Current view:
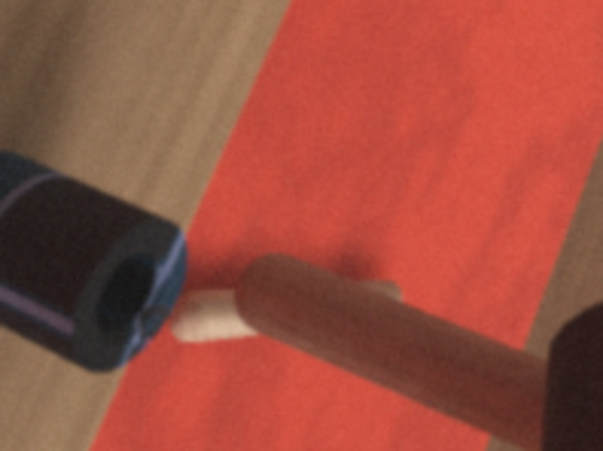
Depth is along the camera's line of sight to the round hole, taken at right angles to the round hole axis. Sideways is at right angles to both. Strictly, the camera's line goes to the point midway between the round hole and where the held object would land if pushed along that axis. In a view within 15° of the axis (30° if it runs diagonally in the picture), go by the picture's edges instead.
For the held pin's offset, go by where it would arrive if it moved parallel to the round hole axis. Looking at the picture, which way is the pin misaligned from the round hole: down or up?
Up

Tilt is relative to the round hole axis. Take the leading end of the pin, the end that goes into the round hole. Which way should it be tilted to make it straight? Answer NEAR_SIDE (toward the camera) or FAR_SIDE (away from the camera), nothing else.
FAR_SIDE

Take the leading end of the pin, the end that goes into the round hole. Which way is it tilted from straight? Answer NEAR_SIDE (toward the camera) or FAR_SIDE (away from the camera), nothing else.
NEAR_SIDE

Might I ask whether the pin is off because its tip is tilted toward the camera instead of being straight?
Yes
